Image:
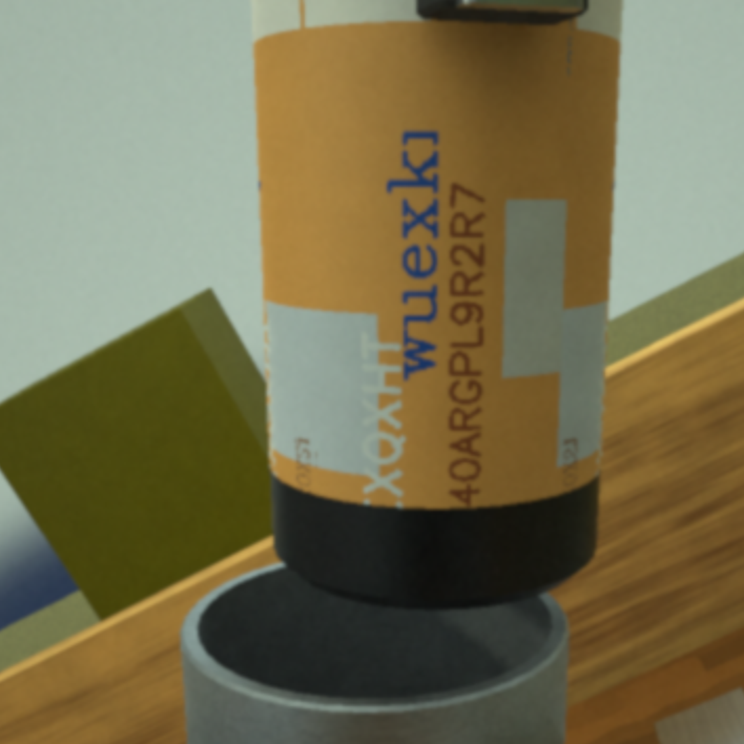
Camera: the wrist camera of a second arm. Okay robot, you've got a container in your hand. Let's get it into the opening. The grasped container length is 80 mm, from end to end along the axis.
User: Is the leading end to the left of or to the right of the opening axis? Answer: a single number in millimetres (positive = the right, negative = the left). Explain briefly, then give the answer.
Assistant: Leading end at (434, 553), opening at (376, 615)
Gap along the axis ≈ 5.0 mm
Pushed straight in, it lands at (434, 591)
Its miss has a component of 58.7 px to the right
Scale that way ≈ 8.36 px/mm
Offset = 58.7 / 8.36 = 7.0 mm
Answer: 7.0
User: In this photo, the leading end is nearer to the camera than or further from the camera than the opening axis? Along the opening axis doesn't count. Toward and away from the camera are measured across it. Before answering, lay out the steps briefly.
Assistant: Leading end at (434, 553), opening at (376, 615)
Gap along the axis ≈ 5.0 mm
Pushed straight in, it lands at (434, 591)
Its miss has a component of 22.8 px further from the camera
Scale that way ≈ 3.26 px/mm
Offset = 22.8 / 3.26 = 7.0 mm
Answer: Further
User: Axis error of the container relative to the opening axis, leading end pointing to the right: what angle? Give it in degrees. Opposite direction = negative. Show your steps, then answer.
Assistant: Leading end at (434, 553)
50 mm back along its center line: (436, 121)
If it were straight, that would be at (436, 121)
The difference has a component of 0.1 px to the right
At about 9.15 px/mm, that's 0.1 / 9.15 = 0.0 mm
Its rear end leans asin(0.0 / 50) = 0° that way
Answer: 0
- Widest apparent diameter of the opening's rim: 355 px
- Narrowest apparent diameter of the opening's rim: 143 px
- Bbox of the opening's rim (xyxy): [197, 555, 552, 698]
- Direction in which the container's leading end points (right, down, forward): [0.00, 0.97, 0.26]
